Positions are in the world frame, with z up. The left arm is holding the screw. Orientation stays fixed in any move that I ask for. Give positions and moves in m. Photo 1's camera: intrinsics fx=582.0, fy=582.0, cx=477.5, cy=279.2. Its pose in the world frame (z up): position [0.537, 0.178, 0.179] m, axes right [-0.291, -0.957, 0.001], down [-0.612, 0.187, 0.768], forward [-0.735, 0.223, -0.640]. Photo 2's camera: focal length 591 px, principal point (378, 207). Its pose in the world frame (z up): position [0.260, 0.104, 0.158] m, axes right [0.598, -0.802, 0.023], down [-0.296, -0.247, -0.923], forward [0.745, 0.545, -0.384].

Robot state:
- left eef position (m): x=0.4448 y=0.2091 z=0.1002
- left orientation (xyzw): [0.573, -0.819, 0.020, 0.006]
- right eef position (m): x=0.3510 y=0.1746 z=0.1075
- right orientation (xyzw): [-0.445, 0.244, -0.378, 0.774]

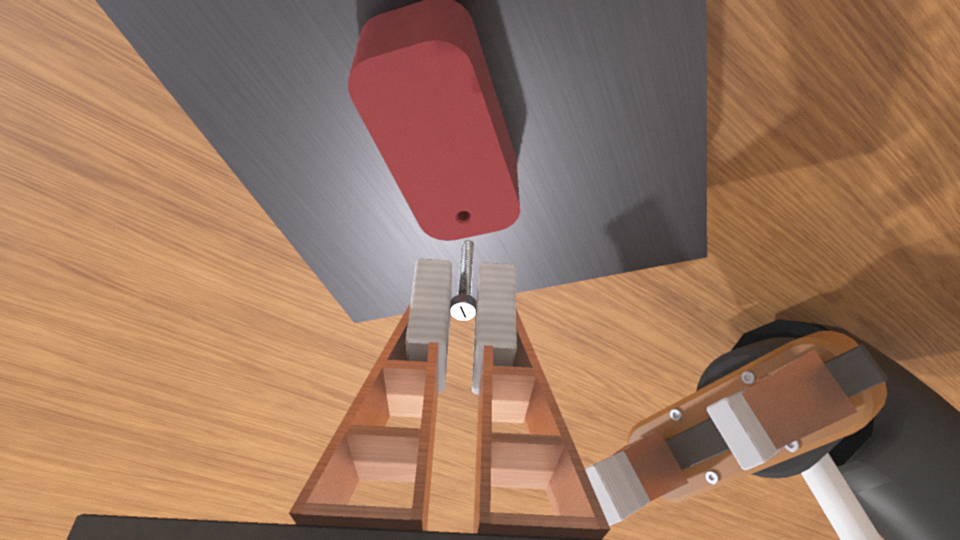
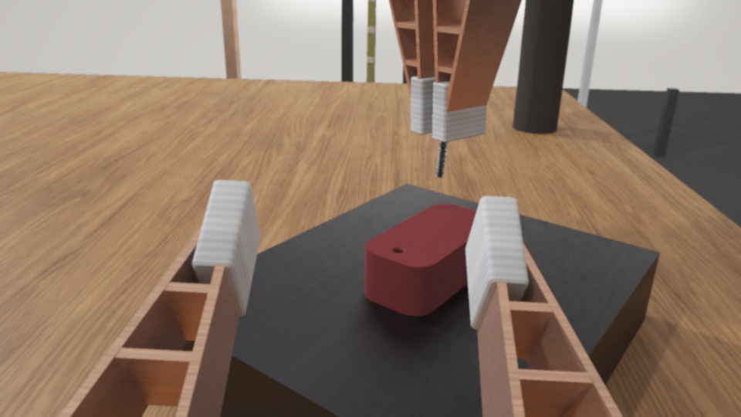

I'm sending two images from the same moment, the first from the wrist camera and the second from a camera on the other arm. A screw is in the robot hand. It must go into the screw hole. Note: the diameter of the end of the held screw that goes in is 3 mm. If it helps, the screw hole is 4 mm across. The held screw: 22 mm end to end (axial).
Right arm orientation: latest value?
[-0.445, 0.244, -0.378, 0.774]
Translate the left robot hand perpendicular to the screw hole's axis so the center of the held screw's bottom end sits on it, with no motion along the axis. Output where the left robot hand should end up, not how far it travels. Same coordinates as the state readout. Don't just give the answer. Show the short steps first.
Now at x=0.4448 y=0.2091 z=0.1002
Move by x=-0.0156 y=0.0065 z=0.0000
x: 0.4448 - 0.0156 = 0.4292
y: 0.2091 + 0.0065 = 0.2156
z: 0.1002 + 0.0000 = 0.1002
So: x=0.4292 y=0.2156 z=0.1002
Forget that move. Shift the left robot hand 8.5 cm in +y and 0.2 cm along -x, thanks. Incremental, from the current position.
x=-0.0020 y=0.0850 z=0.0000
